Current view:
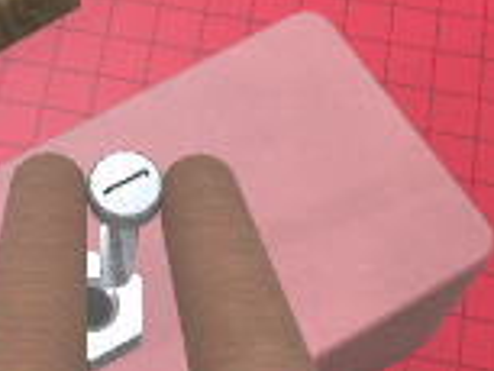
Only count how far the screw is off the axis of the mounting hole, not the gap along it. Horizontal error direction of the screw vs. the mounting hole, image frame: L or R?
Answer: R
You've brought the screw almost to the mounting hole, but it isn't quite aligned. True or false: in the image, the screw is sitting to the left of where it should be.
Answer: False
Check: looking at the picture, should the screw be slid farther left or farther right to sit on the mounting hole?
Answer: Farther left
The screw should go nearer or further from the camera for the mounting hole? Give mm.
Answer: Nearer, 3 mm.
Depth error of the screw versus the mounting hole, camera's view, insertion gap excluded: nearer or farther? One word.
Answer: farther
